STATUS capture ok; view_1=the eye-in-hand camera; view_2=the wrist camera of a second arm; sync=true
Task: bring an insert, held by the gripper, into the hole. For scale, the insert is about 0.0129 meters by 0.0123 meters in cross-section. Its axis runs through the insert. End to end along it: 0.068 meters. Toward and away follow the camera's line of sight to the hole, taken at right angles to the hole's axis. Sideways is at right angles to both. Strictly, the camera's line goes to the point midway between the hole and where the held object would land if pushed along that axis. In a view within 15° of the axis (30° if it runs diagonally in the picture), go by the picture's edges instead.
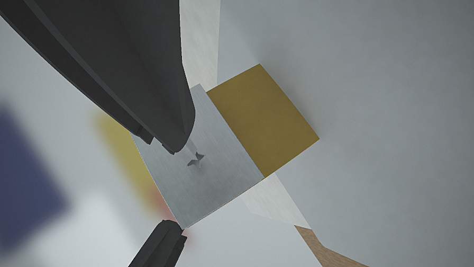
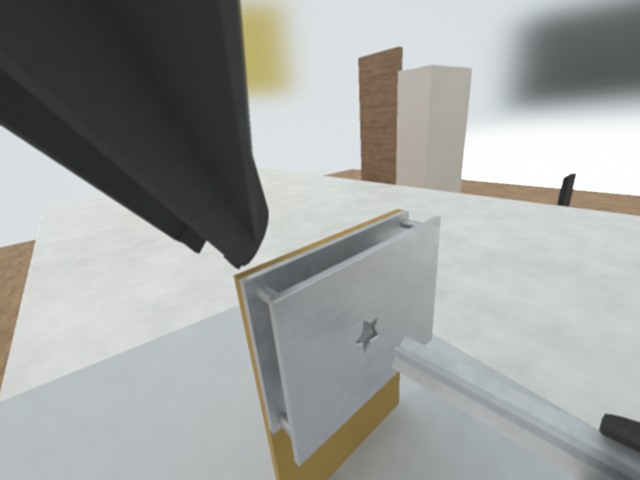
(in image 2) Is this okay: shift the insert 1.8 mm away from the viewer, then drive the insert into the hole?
Not yet. Swing the insert's rear end 2.0° away from the viewer, pivoting on its leading end. Twist it 24.8° clockwise, as seen from its rear end. Then make that move, and guide it straight in.
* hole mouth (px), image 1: (194, 158)
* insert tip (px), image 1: (190, 155)
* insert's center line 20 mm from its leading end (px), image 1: (184, 148)
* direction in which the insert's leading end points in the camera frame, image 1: [0.00, 0.30, 0.95]
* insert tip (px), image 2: (400, 352)
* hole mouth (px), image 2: (368, 334)
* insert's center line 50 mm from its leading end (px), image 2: (559, 439)
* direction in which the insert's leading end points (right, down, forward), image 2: [-0.66, -0.19, 0.73]
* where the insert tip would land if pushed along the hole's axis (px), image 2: (366, 333)
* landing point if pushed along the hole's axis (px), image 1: (193, 160)
